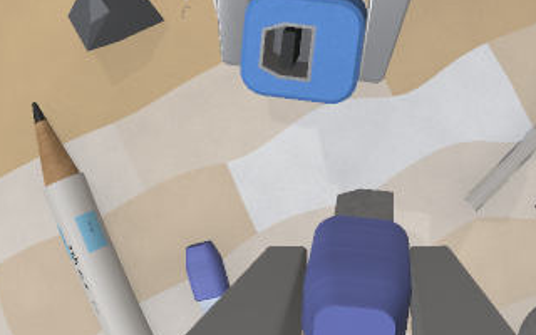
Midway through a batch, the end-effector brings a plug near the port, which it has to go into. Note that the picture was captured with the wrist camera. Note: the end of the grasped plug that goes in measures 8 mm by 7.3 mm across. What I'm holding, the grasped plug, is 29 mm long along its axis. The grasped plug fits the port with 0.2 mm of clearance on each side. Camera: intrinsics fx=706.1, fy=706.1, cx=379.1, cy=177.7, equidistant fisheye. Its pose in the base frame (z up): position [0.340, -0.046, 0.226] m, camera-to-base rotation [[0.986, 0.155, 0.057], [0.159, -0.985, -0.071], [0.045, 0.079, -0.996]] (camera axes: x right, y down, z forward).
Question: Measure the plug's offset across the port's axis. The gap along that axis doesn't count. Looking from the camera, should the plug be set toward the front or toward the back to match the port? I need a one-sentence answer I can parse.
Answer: It should be set toward the front.
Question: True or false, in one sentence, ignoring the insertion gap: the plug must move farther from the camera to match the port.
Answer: False, it must not move farther from the camera.
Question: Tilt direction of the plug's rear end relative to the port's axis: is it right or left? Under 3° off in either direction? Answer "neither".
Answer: neither
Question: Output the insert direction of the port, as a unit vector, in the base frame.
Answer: [0.00, 0.30, -0.95]
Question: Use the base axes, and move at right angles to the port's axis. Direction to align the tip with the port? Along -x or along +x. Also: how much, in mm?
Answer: 15.9 mm -x
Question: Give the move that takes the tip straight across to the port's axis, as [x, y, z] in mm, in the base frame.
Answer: [-15.9, 13.6, 4.2]
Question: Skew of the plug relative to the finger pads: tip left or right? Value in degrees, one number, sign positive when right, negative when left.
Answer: 1
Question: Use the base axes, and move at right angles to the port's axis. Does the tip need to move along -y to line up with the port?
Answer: No
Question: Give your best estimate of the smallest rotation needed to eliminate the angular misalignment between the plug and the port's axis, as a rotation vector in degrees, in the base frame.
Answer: [0, 0, 0]
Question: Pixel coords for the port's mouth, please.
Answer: (286, 51)
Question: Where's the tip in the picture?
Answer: (362, 215)
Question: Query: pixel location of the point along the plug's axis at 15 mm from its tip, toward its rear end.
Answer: (358, 270)
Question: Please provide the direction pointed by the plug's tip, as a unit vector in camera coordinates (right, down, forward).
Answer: [0.01, -0.37, 0.93]
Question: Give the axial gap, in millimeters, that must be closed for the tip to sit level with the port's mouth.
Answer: Unclear from nearly end-on: roughly 19 to 31 mm. A side view would help.
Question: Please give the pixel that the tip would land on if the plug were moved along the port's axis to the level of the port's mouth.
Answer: (367, 145)
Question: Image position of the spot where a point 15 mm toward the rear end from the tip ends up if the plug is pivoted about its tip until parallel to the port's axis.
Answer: (359, 269)
